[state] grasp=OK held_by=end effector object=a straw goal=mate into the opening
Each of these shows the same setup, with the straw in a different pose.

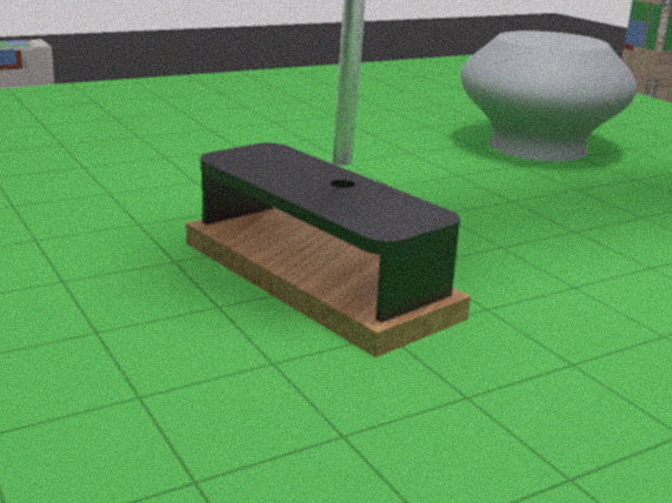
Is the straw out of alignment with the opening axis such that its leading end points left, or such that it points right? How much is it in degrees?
Left, 2°
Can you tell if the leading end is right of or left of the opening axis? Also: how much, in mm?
Left, 0.6 mm
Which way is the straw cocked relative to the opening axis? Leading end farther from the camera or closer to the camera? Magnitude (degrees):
Closer, 1°
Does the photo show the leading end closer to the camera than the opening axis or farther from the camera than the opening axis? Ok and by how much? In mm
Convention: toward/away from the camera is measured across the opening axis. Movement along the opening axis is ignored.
Farther, 6.6 mm
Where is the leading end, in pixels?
[342, 162]

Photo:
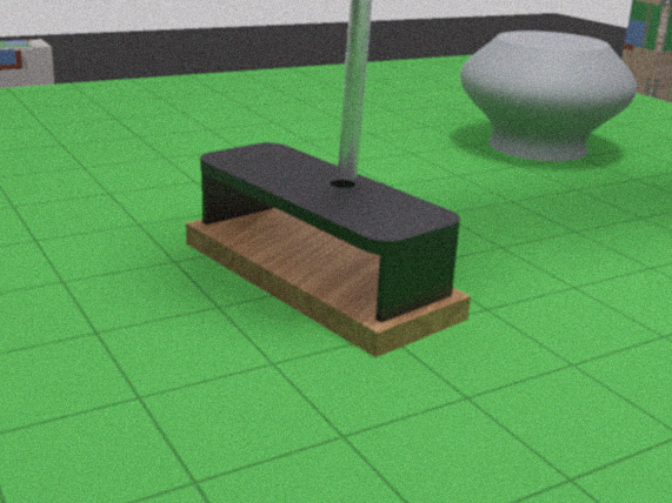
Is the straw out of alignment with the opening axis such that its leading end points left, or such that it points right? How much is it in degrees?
Left, 2°
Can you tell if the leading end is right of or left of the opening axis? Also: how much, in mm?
Right, 1.6 mm
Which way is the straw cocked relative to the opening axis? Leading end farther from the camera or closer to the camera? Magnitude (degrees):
0°
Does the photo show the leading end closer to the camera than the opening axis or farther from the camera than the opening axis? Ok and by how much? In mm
Farther, 3.6 mm
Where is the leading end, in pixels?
[347, 175]

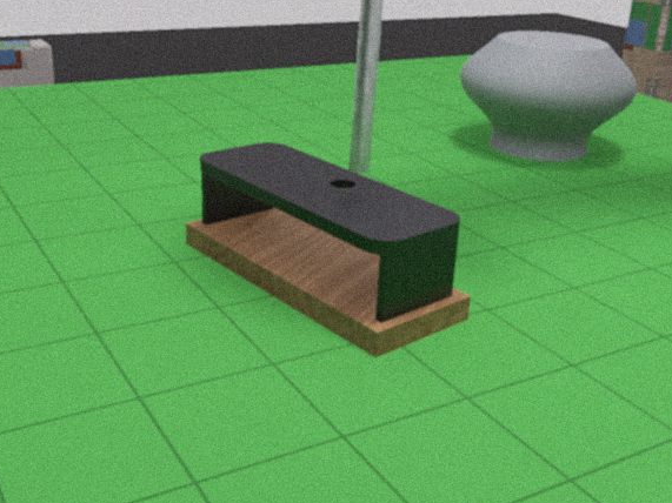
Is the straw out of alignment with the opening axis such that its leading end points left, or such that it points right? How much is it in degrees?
Left, 1°
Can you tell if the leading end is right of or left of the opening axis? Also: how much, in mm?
Right, 5.8 mm
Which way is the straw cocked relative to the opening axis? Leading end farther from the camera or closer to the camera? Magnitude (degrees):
Closer, 5°
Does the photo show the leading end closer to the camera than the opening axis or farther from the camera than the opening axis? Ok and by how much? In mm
Closer, 4.3 mm
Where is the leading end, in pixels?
[358, 170]
